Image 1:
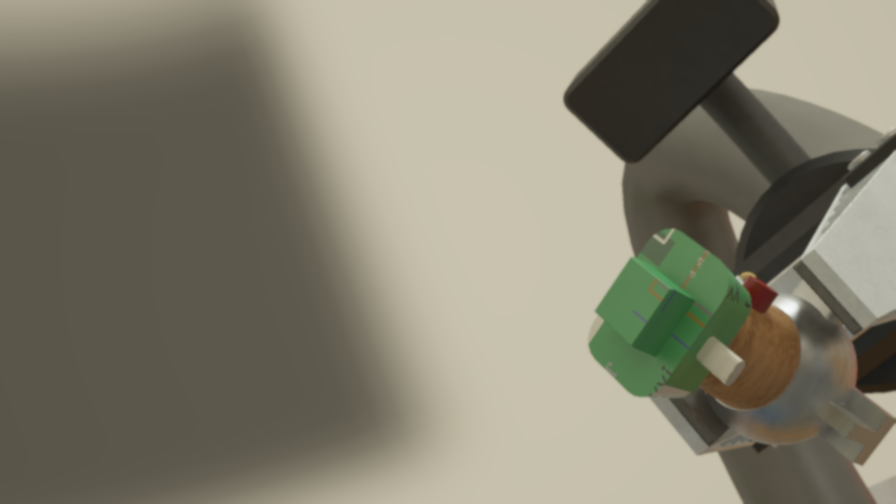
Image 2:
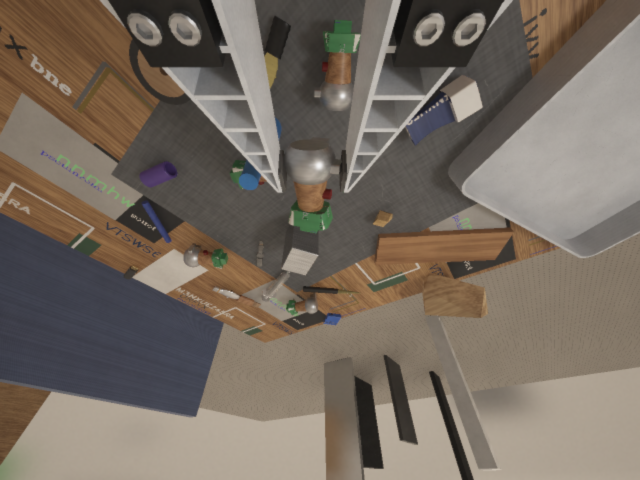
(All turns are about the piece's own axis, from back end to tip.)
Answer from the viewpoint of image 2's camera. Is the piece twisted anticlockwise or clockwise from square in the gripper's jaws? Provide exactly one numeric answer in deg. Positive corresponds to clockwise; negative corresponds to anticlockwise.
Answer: 18.1

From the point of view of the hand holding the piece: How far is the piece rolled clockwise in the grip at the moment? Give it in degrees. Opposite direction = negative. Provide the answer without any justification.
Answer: 18.1

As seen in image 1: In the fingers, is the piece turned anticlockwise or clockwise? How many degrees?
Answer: Anticlockwise, 18.1°

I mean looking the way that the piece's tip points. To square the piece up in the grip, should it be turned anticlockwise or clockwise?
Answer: Anticlockwise
